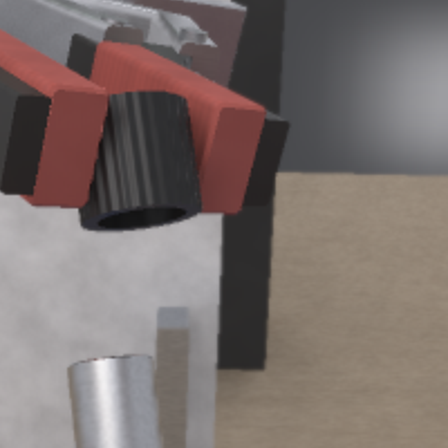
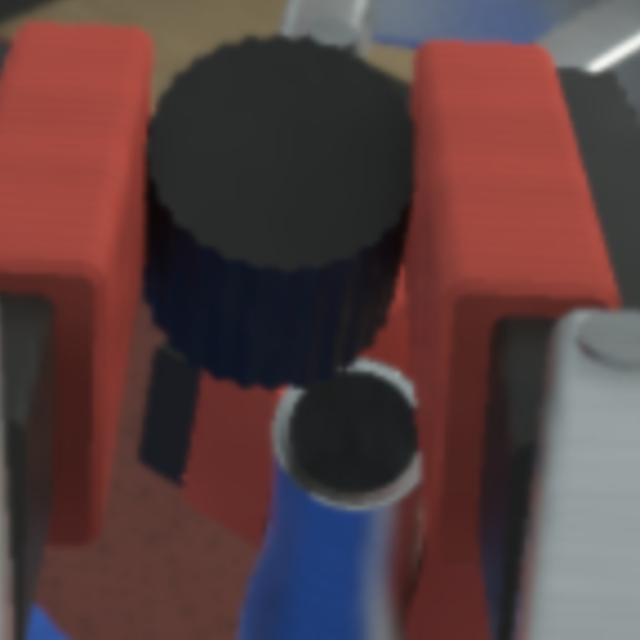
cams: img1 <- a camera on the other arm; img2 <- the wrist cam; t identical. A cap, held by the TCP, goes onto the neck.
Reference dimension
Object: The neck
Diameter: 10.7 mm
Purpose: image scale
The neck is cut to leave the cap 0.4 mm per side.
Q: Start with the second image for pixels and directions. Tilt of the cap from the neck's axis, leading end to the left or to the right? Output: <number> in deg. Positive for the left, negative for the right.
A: 2.1
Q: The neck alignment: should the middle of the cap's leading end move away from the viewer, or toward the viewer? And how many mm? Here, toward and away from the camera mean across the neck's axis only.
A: Toward, 1.2 mm
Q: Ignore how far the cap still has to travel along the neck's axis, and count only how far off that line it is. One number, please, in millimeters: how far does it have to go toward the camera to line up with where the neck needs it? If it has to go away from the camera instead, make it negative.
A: +1.2 mm
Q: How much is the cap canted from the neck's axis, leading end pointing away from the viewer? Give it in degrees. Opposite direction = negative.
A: -1.3
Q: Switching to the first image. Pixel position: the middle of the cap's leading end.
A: (141, 218)
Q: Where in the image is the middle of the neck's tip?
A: (110, 361)
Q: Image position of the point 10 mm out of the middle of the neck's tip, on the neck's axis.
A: (101, 281)
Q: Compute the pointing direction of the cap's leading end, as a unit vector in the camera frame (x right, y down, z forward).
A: [0.14, 0.99, -0.09]
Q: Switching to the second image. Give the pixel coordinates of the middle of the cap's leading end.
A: (268, 273)
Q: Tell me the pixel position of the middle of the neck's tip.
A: (354, 430)
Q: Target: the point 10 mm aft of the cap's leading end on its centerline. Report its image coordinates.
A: (278, 185)
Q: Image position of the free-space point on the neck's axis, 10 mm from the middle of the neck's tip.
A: (362, 360)
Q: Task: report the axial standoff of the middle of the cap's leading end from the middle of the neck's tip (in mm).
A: 17.8 mm
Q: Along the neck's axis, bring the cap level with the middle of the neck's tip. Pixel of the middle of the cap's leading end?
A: (262, 405)
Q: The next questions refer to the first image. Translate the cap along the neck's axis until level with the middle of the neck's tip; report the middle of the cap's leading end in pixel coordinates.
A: (158, 358)
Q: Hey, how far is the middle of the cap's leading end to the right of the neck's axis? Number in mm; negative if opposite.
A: 5.9
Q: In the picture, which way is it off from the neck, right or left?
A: right
